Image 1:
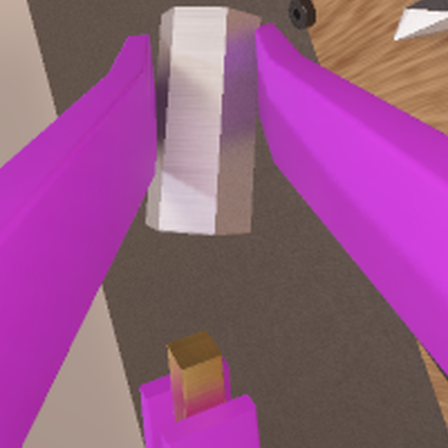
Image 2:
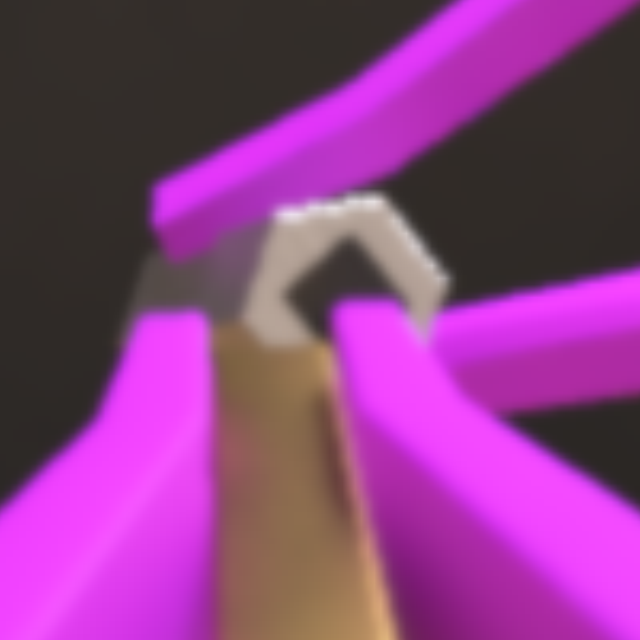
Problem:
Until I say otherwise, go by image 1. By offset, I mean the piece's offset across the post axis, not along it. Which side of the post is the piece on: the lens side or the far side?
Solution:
the lens side
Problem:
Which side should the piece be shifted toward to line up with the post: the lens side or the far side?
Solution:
the far side
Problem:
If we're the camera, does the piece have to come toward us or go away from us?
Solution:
away from us
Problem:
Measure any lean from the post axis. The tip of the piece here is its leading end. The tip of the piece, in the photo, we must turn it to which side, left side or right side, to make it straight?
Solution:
right
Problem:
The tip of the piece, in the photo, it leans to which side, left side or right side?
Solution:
left
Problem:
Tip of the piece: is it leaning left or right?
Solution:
Left.
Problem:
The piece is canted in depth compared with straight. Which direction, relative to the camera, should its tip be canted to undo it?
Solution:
Away from the camera
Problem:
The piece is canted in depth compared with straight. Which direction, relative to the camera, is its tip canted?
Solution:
Toward the camera
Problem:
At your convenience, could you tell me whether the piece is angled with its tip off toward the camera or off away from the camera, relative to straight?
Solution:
Toward
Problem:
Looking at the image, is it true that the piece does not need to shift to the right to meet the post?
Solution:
Yes
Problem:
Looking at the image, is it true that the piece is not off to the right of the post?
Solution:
No
